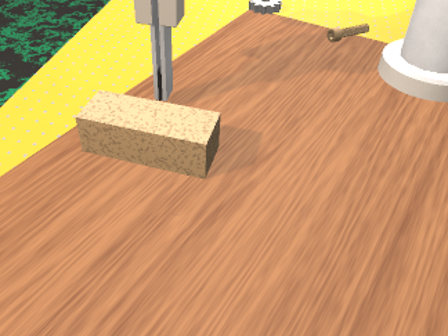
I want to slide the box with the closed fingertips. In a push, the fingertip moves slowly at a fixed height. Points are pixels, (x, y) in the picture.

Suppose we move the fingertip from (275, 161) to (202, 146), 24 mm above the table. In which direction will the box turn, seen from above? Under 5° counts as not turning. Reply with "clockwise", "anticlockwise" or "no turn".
no turn
